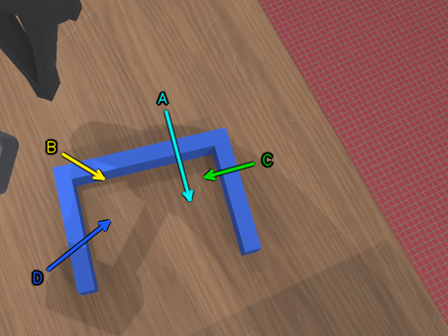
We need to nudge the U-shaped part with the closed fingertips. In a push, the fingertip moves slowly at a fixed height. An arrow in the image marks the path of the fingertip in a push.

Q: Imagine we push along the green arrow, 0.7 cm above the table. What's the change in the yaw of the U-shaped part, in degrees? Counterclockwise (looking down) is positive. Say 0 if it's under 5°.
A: 0
